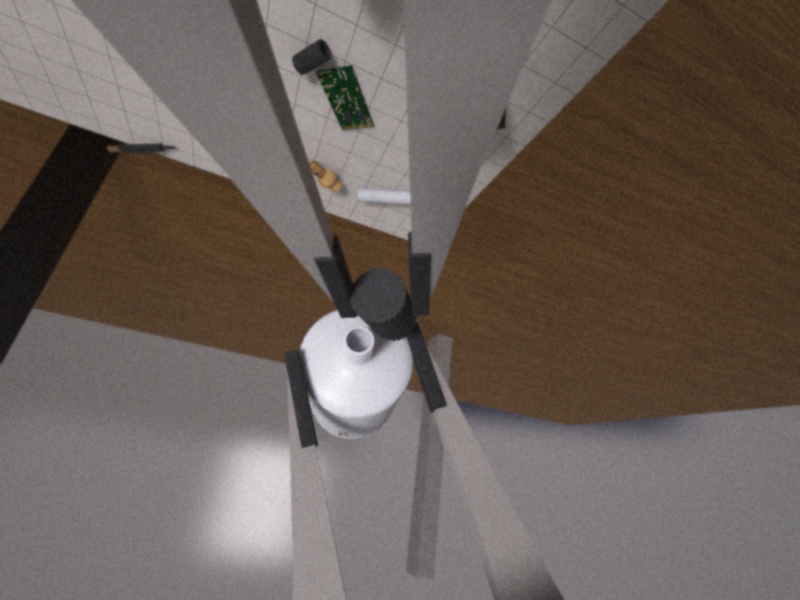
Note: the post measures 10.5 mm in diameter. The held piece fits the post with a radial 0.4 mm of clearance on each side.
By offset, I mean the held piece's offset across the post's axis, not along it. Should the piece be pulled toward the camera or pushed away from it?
pulled
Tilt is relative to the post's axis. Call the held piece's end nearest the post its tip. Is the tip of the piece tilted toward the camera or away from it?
away
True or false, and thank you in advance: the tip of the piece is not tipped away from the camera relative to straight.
False
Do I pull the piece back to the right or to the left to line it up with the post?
left
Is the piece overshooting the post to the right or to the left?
right
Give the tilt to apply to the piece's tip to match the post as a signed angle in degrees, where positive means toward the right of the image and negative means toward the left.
-13°
